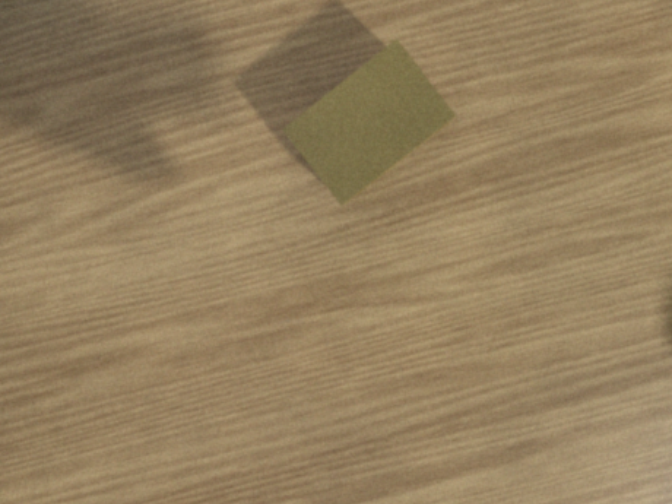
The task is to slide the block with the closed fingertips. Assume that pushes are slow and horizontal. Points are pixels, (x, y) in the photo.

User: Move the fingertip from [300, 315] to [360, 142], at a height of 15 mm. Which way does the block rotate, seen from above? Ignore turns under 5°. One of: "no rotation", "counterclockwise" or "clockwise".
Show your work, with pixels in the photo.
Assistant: In the photo, it goes mostly up.
The center of mass is at [369, 126].
The push's line passes through the center of mass.
Pushing up, through the center of mass, slides it with almost no turn.
Answer: no rotation
